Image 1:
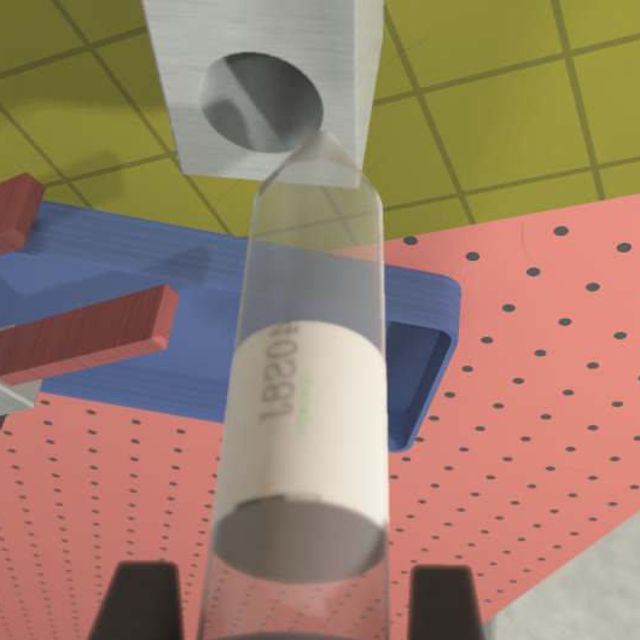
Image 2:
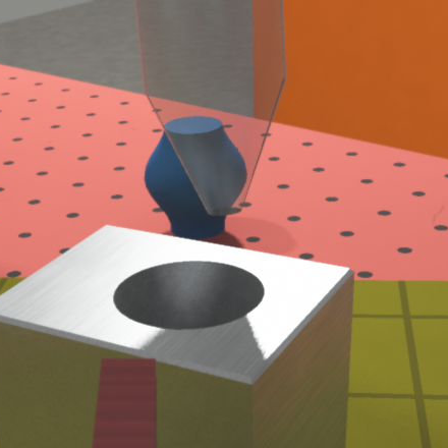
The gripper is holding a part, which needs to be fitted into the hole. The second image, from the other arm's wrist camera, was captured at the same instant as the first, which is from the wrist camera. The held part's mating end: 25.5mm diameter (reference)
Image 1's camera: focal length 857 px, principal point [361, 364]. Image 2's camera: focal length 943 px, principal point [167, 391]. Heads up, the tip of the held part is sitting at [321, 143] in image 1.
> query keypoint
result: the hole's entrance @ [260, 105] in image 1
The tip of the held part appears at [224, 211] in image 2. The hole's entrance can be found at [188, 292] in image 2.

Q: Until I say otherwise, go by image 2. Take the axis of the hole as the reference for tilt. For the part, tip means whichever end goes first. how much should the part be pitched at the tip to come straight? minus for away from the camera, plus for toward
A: -9°
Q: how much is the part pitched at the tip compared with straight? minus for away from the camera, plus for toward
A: +9°
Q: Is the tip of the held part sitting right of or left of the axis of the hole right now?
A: Right
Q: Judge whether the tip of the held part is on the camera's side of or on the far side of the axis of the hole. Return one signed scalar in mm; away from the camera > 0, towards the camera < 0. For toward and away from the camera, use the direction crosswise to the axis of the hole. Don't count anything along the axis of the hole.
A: 13.1
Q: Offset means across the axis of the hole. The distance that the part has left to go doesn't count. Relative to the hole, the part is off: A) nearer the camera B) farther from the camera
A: B
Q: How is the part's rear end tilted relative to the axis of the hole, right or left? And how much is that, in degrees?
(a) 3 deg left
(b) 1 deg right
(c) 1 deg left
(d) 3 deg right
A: a
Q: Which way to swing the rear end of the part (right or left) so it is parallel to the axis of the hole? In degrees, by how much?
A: Right, 3 deg
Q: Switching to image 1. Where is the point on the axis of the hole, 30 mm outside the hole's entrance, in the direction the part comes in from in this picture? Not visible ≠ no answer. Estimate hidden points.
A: [234, 205]
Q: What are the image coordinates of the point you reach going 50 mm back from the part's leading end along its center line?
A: [312, 315]
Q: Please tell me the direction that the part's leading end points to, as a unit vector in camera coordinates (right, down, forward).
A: [0.00, -0.77, 0.64]
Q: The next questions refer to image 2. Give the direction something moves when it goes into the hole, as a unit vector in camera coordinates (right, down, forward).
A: [0.06, 0.84, 0.54]
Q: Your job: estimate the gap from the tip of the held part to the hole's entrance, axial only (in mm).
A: 10.1 mm
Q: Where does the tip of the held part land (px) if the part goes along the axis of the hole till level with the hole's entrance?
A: [226, 260]
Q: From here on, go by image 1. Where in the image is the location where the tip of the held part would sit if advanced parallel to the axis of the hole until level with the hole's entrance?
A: [328, 111]
